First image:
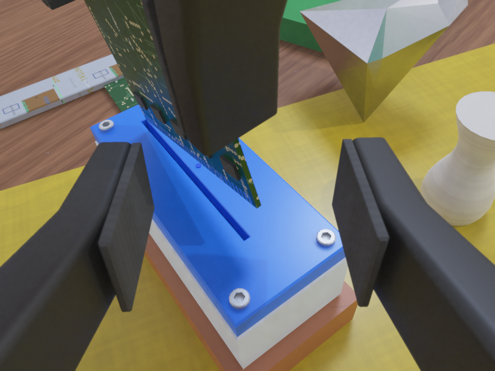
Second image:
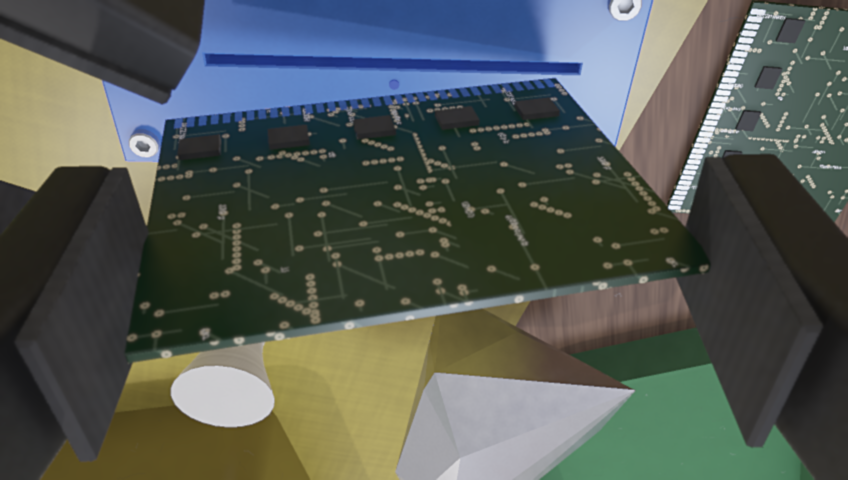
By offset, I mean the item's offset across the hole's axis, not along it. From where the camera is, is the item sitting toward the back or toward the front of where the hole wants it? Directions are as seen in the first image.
front
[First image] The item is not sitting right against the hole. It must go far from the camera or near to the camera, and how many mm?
Far from the camera, by 4 mm.
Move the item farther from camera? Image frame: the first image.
Yes
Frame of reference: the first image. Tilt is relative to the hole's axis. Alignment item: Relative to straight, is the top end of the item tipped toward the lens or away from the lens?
The top end is tipped 8° away from the lens.
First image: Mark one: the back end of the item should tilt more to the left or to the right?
right
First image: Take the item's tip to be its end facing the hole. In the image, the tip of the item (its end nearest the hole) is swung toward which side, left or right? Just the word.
right
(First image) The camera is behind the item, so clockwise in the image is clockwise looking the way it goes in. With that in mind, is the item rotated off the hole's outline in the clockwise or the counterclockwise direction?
It's rotated off in the counterclockwise direction.
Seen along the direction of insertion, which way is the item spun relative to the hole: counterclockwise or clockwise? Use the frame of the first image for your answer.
It's spun counterclockwise.
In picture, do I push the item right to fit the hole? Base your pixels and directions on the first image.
No
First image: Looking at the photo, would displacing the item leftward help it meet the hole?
Yes
